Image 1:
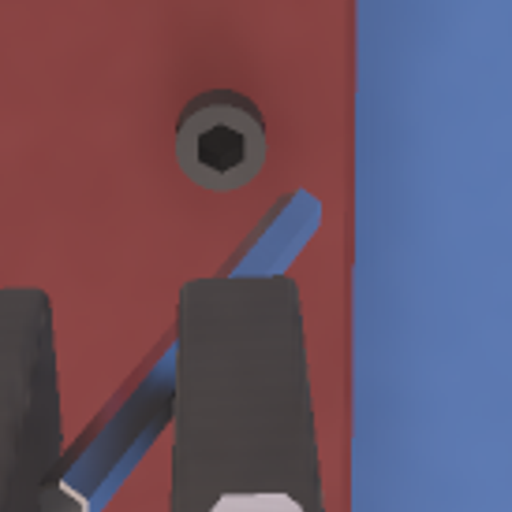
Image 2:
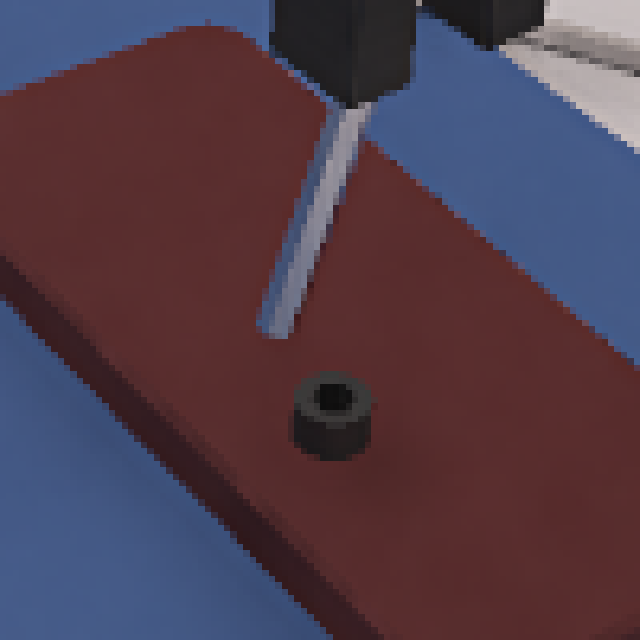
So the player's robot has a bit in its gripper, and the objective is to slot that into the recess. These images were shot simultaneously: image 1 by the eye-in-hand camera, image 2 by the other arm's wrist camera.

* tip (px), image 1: (301, 209)
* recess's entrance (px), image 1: (221, 148)
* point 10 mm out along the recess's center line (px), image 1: (222, 196)
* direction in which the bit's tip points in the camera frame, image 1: [0.29, -0.39, 0.87]
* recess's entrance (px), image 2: (333, 398)
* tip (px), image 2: (275, 331)
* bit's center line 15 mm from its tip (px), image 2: (333, 161)
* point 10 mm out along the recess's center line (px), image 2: (342, 303)
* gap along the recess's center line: 0.83 cm
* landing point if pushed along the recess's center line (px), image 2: (269, 410)
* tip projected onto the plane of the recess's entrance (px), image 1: (295, 169)
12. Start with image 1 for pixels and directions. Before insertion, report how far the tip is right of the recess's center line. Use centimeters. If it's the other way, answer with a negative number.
0.51
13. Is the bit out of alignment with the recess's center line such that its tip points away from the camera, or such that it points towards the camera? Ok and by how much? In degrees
towards, 2 deg
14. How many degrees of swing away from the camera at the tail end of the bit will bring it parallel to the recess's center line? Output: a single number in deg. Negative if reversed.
-2
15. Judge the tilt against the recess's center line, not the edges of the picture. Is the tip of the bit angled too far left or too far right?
Too far right
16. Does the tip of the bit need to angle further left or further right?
Further left
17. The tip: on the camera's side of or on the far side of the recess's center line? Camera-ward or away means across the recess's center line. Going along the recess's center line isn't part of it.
far side
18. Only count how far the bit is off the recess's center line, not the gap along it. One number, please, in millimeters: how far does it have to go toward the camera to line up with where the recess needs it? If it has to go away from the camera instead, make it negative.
+1.9 mm
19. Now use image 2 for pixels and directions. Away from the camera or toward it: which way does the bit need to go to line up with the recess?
away
